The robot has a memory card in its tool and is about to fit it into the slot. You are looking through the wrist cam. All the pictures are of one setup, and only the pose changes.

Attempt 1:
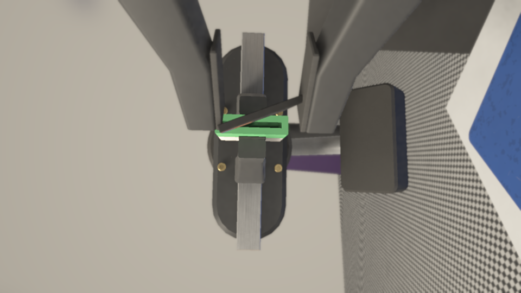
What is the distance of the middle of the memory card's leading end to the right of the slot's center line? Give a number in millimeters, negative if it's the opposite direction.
0
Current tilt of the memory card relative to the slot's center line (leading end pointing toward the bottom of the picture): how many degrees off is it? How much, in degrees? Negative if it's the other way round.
-6
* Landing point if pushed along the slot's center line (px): (251, 124)
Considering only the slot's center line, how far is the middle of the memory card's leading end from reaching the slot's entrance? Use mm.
Hard to tell from nearly end-on: probably 7 to 21 mm. A side view would help.

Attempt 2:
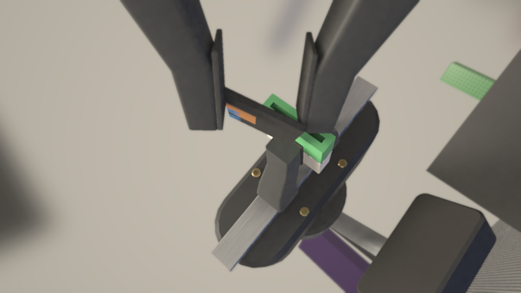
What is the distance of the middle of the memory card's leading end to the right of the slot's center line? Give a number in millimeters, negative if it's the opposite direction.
-13
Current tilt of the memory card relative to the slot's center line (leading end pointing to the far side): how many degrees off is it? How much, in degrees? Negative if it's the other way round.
+15
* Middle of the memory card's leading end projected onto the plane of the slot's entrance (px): (261, 131)
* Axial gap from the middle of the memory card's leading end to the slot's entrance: 3 mm

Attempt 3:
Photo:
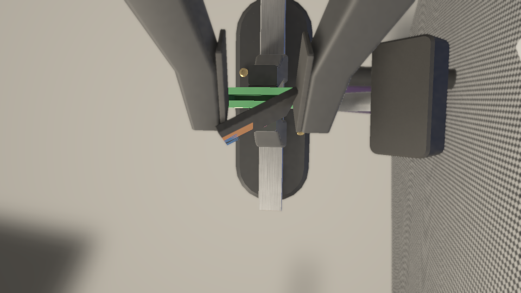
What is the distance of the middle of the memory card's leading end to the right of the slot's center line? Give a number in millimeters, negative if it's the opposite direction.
0
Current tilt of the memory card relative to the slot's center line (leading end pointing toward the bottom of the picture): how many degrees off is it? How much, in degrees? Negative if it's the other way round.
+12
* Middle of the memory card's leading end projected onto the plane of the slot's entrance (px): (258, 126)
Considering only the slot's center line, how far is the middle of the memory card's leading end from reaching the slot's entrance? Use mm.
Hard to tell from nearly end-on: probably 4 to 17 mm. A side view would help.

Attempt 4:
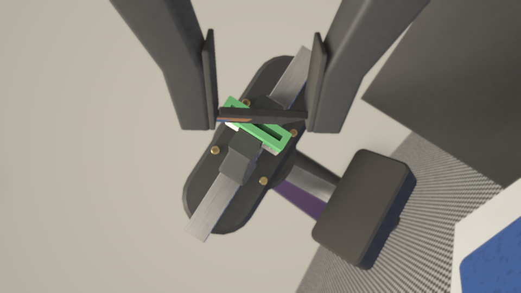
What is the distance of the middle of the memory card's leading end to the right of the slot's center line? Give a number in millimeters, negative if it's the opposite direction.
-3
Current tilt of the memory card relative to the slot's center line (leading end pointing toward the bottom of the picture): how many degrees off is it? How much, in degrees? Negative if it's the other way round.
-6
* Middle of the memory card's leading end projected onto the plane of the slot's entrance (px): (248, 126)
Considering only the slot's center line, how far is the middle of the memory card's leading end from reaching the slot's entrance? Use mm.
Hard to tell from nearly end-on: probably 6 to 20 mm. A side view would help.

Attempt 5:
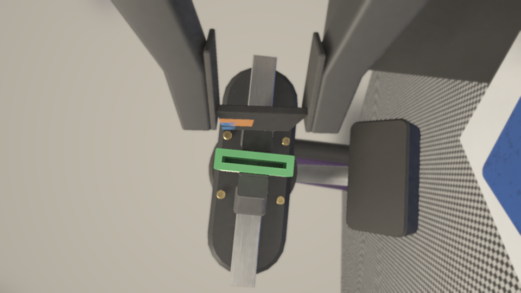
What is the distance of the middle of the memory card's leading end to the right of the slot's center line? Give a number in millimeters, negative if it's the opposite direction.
0
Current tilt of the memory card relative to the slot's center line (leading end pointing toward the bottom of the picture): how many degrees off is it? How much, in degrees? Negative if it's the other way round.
0
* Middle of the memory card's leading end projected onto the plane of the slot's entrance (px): (255, 129)
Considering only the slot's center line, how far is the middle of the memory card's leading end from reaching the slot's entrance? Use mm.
Hard to tell from nearly end-on: probably 0 to 12 mm. A side view would help.

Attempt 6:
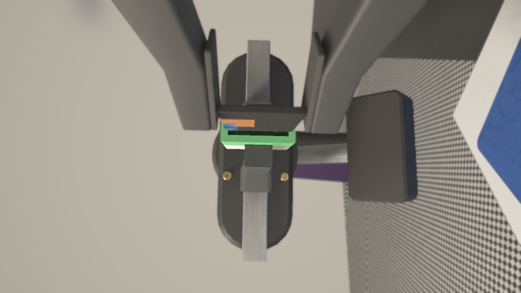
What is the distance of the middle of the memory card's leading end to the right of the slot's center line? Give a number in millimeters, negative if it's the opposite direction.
0
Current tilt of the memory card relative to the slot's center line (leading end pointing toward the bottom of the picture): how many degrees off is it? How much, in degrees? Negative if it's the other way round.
0
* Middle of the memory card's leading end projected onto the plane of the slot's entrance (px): (258, 132)
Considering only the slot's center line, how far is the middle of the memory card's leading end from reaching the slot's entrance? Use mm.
Hard to tell from nearly end-on: probably 5 to 18 mm. A side view would help.

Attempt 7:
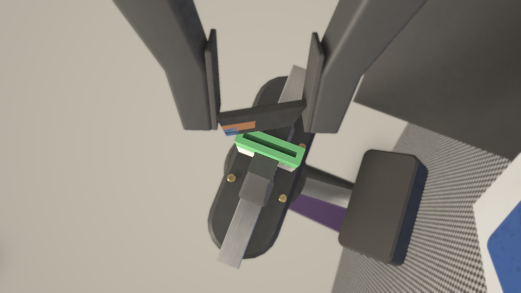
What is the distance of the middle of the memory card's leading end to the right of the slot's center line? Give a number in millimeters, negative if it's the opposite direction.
-5
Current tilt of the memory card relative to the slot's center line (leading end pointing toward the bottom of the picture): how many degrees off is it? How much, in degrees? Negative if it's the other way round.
-4
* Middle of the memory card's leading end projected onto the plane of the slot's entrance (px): (258, 139)
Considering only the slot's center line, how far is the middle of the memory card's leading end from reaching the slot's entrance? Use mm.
Hard to tell from nearly end-on: probably 14 to 29 mm. A side view would help.

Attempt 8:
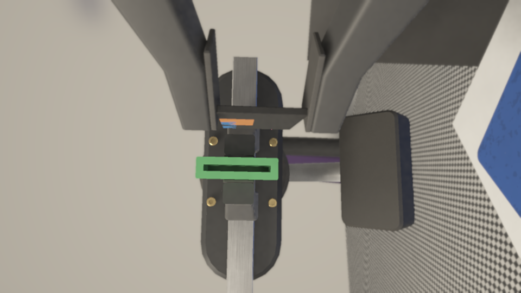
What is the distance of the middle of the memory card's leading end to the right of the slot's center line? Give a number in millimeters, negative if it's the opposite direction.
+7
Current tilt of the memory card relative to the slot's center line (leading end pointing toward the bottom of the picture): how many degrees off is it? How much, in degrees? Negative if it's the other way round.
-2
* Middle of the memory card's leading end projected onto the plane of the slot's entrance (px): (256, 126)
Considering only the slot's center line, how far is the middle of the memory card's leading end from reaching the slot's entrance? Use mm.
Hard to tell from nearly end-on: probably 0 to 8 mm. A side view would help.
